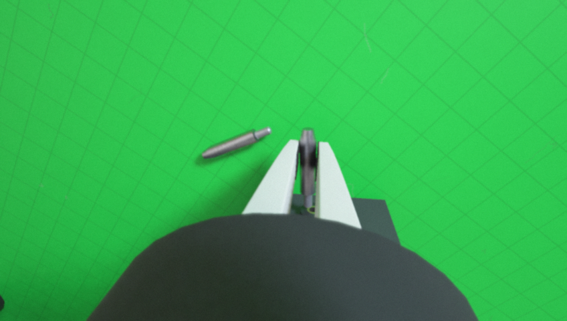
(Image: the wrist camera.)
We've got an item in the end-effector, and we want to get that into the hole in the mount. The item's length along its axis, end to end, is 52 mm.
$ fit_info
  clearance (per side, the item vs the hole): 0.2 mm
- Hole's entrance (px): (313, 209)
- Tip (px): (307, 206)
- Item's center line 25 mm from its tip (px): (307, 171)
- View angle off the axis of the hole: 55°
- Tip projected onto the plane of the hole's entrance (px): (307, 209)

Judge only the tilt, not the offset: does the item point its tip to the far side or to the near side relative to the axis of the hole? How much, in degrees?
Near side, 1°

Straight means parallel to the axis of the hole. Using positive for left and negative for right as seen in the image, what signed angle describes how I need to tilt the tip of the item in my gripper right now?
2°

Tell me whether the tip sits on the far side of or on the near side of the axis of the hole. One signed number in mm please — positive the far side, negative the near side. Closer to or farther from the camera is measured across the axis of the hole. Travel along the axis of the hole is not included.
0.3
